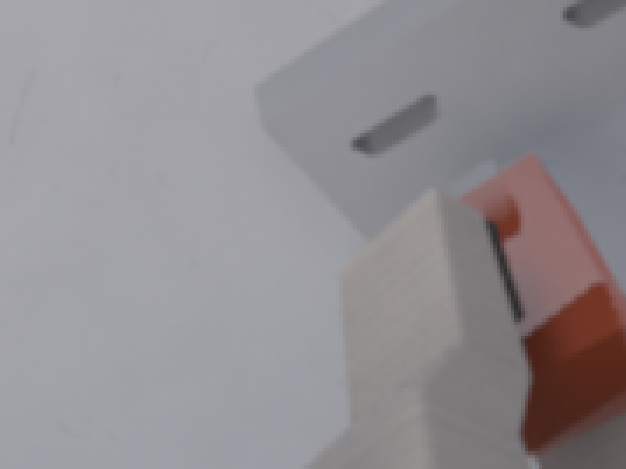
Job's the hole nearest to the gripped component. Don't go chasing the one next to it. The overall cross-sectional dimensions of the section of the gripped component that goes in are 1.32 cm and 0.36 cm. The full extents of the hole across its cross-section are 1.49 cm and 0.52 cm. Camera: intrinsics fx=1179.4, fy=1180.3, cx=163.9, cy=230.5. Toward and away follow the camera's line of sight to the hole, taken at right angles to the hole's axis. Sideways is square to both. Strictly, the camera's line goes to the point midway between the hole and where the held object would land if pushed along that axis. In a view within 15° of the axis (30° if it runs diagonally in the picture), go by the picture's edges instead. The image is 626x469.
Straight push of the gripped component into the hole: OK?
No. Tilt the gripped component's rear end 3 deg to the far side, pivoting on its tip. Move the gripped component 4.8 mm left and 2.3 mm to the far side. Then guide it straight in.
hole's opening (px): x=398, y=127
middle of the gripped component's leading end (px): x=456, y=190
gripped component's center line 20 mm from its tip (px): x=497, y=284
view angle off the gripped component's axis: 40 deg
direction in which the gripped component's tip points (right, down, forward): [-0.06, -0.61, 0.79]
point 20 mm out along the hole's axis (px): x=427, y=212
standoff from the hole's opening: 20.3 mm
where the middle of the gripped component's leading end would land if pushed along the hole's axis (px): x=424, y=105
